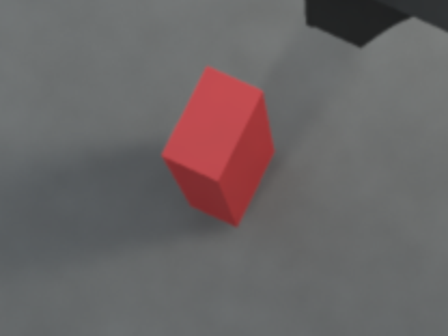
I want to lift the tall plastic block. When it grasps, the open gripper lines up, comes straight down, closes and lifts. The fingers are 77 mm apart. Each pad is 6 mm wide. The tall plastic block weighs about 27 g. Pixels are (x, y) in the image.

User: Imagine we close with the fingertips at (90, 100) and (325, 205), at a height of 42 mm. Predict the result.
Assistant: It's held firmly, and lifts cleanly.
